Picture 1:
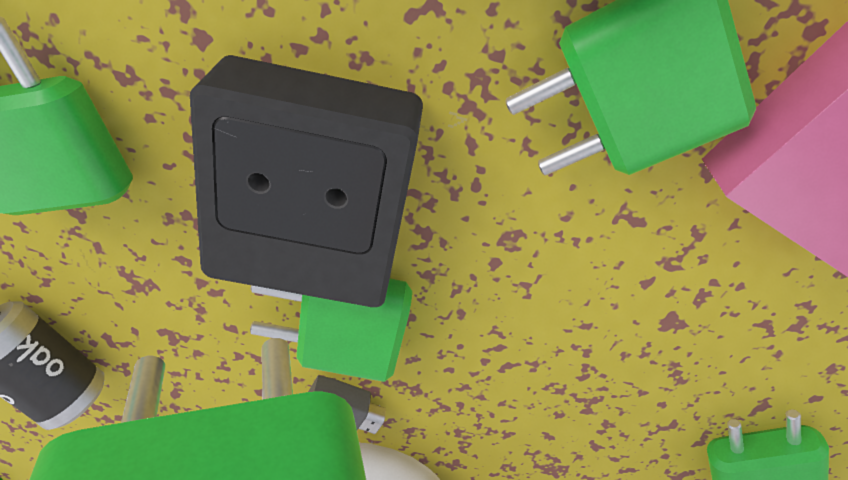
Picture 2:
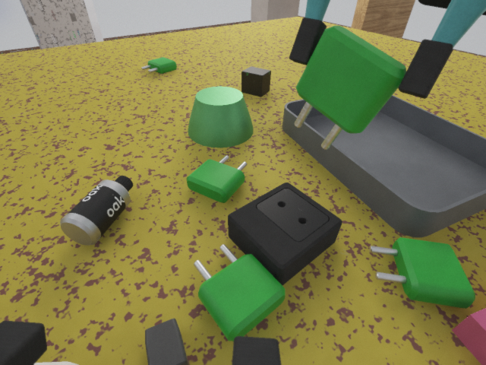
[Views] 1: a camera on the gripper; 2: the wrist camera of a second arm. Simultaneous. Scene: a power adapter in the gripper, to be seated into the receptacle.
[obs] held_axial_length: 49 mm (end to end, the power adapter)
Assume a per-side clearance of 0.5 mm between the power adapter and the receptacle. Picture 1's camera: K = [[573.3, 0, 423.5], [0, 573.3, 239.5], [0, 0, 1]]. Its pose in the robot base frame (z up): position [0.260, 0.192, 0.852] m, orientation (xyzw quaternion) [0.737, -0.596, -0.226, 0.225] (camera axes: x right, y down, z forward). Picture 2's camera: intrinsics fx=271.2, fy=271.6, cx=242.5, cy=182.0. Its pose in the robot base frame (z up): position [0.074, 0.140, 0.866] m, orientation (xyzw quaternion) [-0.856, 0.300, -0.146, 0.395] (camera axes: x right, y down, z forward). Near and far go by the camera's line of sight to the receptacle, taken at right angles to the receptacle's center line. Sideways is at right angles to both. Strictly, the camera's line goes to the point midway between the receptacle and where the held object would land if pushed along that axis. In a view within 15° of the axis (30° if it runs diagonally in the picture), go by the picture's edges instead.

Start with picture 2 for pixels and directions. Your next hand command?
Tilt the power adapter's tail end 19° to the left and 2° away from the viewer, pivoting on its leading end. Turn it 9° clockwise, as seen from its tail end. Move the power adapter 2.3 mm to the left and 3.4 mm toward the viewer. Then push it straight in.
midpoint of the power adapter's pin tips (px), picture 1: [214, 354]
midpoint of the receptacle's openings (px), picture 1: [297, 190]
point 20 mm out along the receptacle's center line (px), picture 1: [274, 240]
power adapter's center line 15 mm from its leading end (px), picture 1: [209, 426]
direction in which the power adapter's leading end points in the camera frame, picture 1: [-0.25, -0.50, 0.83]
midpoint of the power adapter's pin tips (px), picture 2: [310, 136]
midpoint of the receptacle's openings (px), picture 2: [291, 212]
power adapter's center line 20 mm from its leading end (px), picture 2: [330, 105]
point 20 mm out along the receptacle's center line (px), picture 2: [296, 189]
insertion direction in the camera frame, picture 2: [-0.01, 0.76, 0.64]
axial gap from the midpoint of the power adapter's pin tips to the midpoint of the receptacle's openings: 56.0 mm
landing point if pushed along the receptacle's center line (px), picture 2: [296, 209]
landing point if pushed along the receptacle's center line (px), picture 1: [297, 176]
